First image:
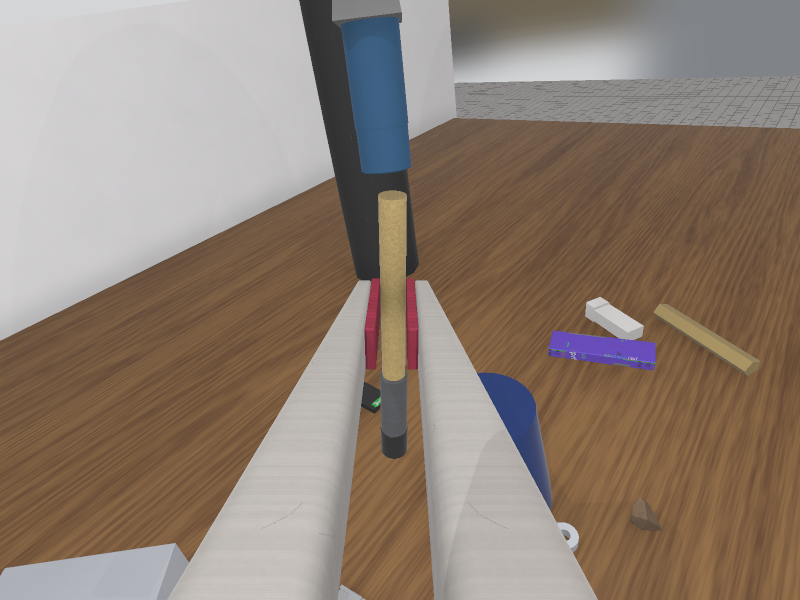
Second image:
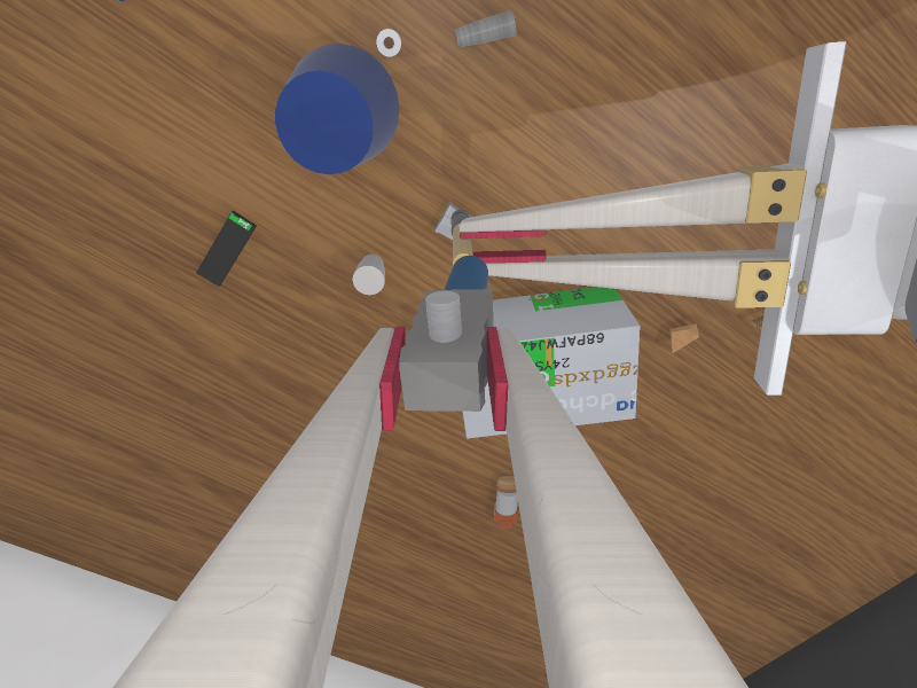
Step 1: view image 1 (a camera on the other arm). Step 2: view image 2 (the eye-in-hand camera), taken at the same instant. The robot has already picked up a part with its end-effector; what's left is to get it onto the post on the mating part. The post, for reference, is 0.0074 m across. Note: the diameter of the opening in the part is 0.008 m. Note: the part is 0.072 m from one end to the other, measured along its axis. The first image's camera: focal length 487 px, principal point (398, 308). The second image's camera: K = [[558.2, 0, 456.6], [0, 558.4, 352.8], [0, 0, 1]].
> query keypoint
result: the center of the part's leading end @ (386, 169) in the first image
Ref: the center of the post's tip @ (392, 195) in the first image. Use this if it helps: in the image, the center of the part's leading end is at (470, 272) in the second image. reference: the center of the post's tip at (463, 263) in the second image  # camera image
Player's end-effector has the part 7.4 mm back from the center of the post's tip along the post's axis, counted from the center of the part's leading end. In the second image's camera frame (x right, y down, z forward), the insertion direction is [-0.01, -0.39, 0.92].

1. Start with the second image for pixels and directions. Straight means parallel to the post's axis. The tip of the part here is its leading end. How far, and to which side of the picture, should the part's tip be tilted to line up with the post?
7° to the left

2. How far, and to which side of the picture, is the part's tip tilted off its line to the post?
7° to the right

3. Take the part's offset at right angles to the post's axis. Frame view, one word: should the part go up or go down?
up

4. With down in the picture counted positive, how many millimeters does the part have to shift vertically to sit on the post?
-1.2 mm

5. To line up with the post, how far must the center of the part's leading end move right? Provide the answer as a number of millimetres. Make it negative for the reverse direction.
-2.2

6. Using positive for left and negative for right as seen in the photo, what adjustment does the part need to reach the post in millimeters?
+2.2 mm

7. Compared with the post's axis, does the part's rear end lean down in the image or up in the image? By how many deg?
Down, 7 degrees

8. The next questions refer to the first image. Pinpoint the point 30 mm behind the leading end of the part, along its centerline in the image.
(370, 30)

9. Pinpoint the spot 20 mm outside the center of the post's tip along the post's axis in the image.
(391, 113)

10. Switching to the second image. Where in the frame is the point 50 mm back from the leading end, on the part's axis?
(452, 342)

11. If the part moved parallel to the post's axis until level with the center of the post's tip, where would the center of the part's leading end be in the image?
(469, 267)

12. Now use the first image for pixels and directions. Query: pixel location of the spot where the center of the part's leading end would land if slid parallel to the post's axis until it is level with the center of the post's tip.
(387, 198)

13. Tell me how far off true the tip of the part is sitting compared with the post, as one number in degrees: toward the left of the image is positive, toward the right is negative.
-6°

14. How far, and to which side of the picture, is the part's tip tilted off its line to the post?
6° to the right
